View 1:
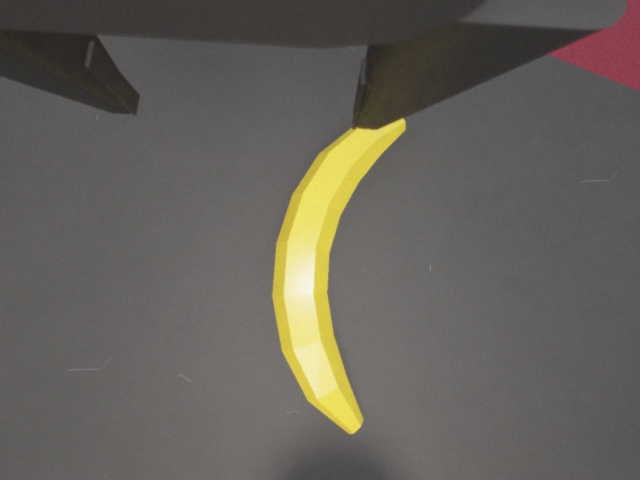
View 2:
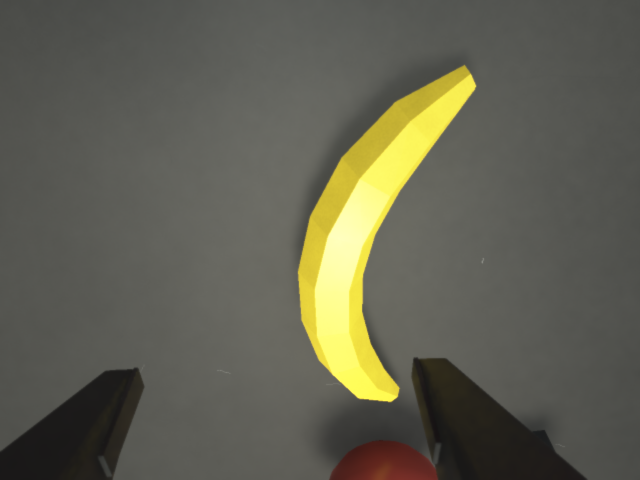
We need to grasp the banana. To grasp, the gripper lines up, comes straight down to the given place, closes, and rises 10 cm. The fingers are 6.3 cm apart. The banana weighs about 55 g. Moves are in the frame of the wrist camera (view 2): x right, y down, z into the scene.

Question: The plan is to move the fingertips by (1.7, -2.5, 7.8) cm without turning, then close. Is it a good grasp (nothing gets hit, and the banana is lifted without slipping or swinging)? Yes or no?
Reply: Yes

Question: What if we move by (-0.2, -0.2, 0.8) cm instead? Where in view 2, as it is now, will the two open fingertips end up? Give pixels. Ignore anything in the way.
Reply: (144, 360) and (396, 351)

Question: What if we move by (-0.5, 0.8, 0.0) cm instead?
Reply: (120, 409) and (391, 399)

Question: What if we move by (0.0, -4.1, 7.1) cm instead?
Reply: (211, 215) and (375, 209)

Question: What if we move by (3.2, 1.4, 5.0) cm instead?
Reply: (292, 374) and (477, 367)
